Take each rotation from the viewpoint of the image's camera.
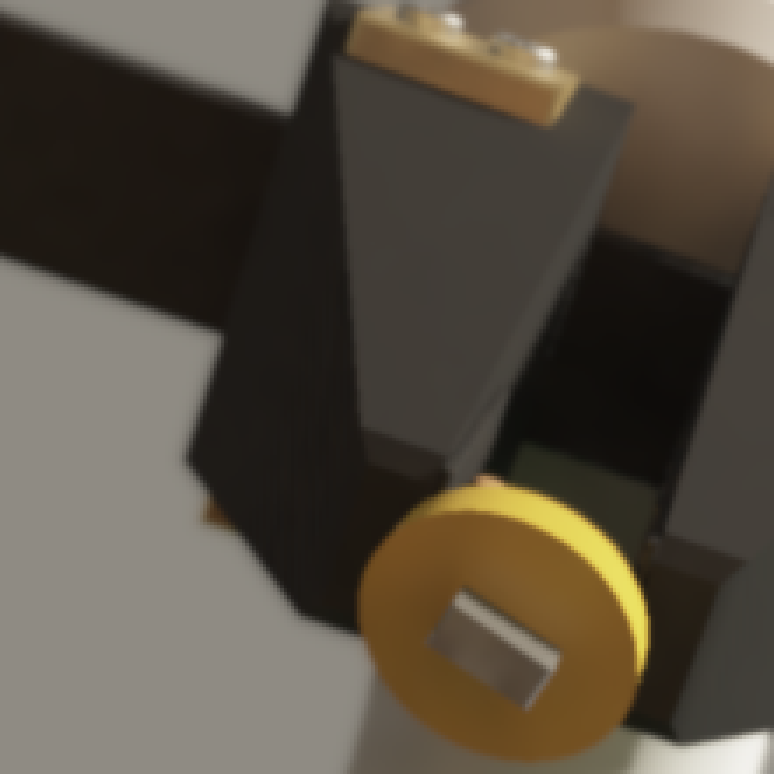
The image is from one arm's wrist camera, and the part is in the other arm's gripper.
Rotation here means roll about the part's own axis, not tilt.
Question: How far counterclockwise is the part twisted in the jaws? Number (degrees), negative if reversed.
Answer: -15
